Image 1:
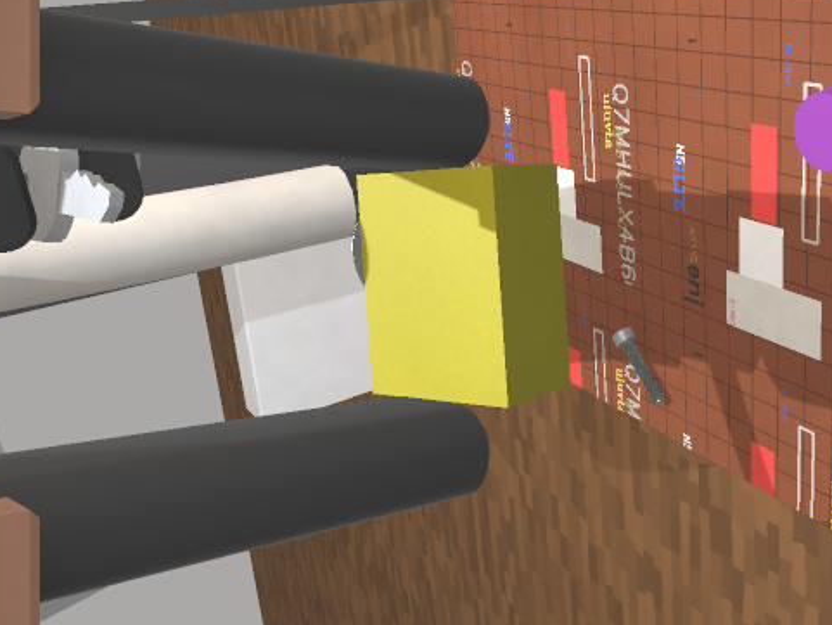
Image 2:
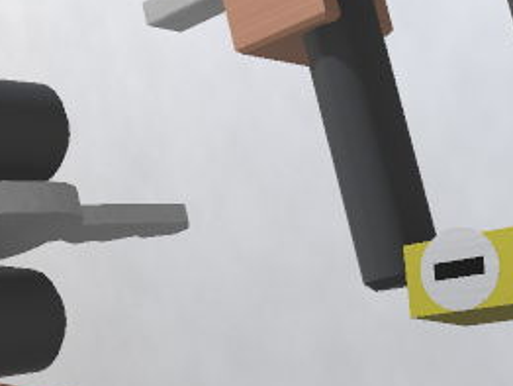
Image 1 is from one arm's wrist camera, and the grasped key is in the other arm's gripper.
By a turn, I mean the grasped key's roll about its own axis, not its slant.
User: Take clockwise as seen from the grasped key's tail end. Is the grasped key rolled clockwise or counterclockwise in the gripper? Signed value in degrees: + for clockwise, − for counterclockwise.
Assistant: -20.1
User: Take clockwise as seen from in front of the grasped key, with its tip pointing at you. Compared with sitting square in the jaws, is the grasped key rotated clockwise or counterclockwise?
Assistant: Clockwise
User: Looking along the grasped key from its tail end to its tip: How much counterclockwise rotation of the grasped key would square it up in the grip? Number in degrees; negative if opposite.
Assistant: -20.1
